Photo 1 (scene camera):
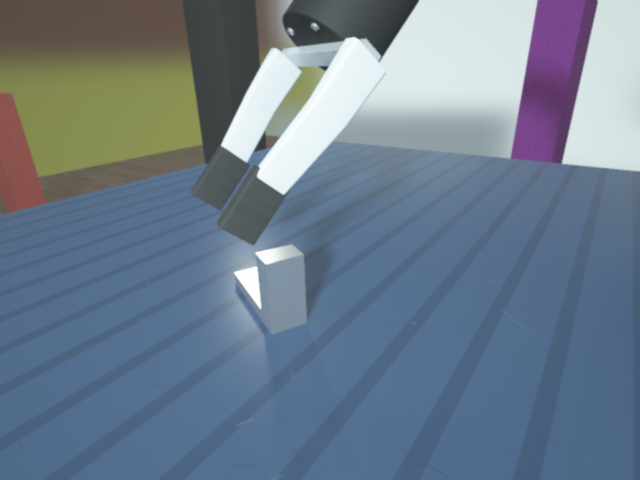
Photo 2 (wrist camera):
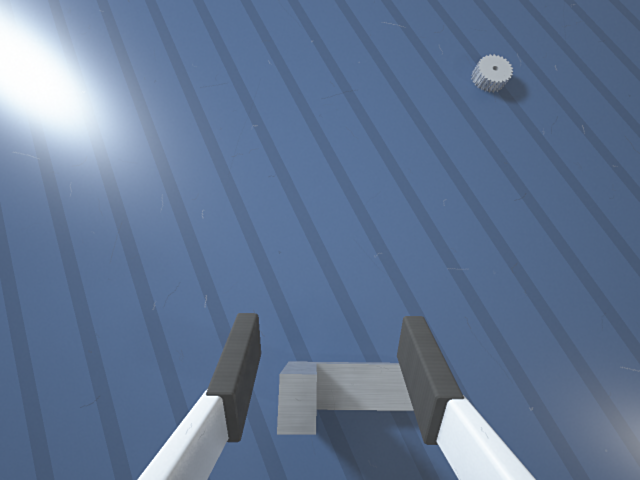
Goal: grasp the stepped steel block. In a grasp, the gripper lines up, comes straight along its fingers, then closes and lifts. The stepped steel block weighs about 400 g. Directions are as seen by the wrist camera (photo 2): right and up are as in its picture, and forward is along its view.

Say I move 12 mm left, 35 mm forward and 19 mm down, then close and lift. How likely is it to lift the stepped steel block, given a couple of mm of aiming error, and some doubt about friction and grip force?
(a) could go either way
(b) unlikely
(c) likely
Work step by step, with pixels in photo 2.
Open fingertips: (251, 347) and (361, 349)
Their height above the table: 48 mm
Way in: clear.
The fingers overlap it by 21 mm from their tips.
Width at the pads: 19 mm
Once gripped, the pads press on it head-on.
Weight: about 400 g
Center of mass: (326, 389)
The pads can hold that.
Answer: c
